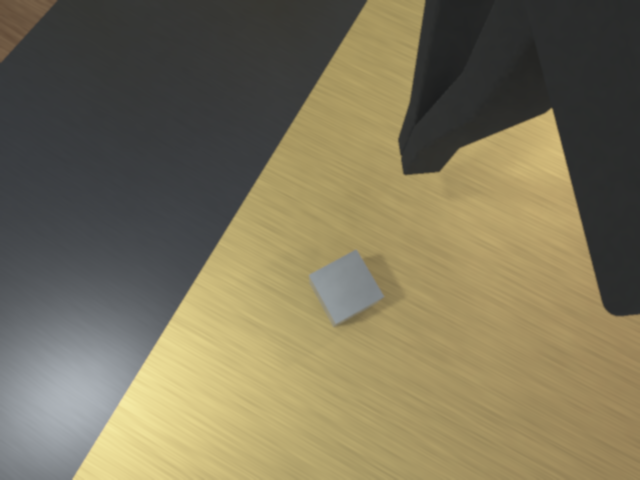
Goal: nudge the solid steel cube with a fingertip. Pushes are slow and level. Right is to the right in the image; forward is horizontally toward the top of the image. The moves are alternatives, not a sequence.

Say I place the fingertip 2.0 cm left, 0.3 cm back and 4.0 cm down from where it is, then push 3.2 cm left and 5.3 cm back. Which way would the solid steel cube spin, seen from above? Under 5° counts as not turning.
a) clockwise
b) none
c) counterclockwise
c

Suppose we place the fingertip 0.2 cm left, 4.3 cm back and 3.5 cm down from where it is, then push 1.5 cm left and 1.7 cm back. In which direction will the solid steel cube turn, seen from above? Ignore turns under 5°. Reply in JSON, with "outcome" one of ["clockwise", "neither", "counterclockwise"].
{"outcome": "clockwise"}

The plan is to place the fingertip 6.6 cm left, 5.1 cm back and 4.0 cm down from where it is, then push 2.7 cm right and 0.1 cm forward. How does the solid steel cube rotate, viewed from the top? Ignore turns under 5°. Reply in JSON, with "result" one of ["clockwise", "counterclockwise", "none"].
{"result": "clockwise"}

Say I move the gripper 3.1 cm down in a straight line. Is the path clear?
Yes.

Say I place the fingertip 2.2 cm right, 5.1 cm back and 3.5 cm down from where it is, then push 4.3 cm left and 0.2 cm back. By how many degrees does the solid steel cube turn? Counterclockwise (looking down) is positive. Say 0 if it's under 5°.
-23
